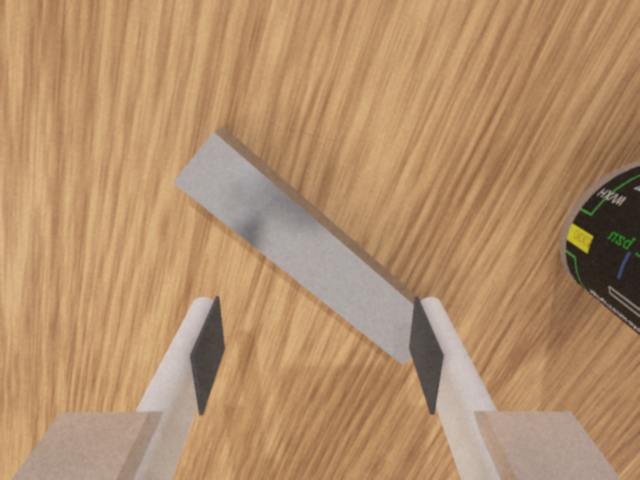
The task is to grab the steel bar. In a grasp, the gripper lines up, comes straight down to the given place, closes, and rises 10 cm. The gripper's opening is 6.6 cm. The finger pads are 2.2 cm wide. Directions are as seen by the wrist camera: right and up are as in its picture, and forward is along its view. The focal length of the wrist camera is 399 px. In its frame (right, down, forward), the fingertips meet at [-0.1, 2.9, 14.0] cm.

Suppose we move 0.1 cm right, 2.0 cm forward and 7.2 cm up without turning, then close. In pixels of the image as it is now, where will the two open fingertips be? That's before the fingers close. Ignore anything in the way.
[237, 132] and [402, 132]

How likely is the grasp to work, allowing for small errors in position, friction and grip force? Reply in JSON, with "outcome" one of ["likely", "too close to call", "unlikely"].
{"outcome": "unlikely"}

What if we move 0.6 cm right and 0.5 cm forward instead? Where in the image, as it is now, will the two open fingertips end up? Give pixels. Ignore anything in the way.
[242, 319] and [424, 319]

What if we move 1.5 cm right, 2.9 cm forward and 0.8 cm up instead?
[275, 289] and [431, 289]
